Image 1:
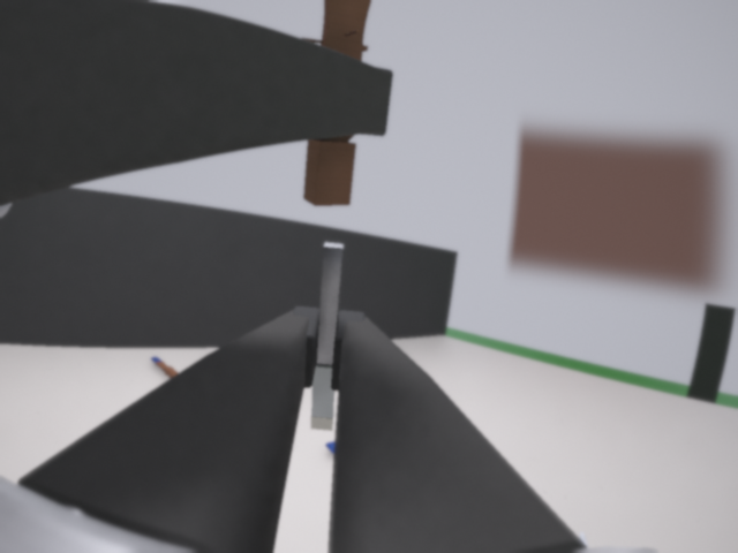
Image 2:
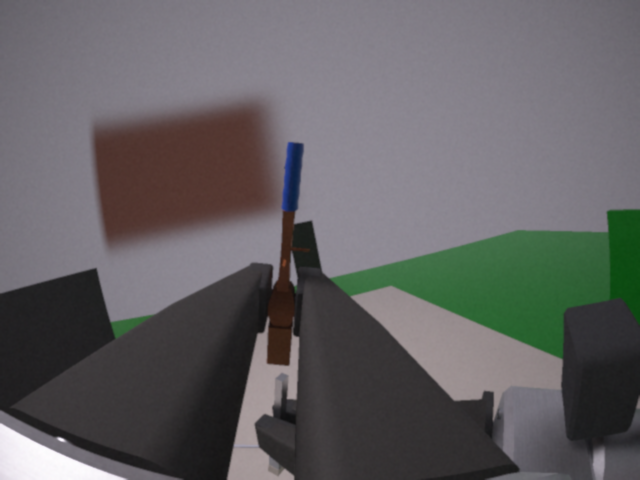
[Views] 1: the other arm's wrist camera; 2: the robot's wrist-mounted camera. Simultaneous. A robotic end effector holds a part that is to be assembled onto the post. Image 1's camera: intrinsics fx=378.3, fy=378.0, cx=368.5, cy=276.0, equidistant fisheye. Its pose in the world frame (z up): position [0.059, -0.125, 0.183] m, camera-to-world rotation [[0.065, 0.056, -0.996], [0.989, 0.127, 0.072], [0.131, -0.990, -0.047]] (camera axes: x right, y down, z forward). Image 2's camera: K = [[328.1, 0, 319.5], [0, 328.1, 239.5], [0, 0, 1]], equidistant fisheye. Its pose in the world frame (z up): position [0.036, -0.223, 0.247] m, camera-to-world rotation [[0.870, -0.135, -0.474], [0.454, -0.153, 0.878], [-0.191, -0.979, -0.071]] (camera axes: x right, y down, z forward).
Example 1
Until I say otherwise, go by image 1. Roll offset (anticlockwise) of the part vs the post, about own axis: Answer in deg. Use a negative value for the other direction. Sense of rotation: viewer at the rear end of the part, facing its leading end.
+29.2

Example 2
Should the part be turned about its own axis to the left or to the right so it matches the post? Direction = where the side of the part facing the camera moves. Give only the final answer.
left

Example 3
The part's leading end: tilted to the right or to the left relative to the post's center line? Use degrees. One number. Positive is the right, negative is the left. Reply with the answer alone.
0.0
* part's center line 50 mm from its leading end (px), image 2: (287, 232)
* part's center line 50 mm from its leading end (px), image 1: (345, 16)
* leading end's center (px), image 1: (326, 202)
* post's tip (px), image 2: (282, 377)
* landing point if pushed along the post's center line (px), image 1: (323, 244)
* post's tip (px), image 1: (333, 245)
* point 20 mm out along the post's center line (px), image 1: (340, 173)
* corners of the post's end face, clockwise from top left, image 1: (325, 242), (343, 244), (342, 248), (324, 246)
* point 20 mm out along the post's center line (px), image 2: (284, 337)
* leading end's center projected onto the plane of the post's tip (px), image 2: (277, 380)
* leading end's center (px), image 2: (278, 357)

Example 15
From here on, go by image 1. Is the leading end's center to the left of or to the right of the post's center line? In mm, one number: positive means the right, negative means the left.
-2.9

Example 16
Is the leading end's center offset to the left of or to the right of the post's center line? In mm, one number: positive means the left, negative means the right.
+2.9
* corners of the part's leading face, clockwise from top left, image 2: (269, 349), (290, 351), (289, 366), (266, 364)
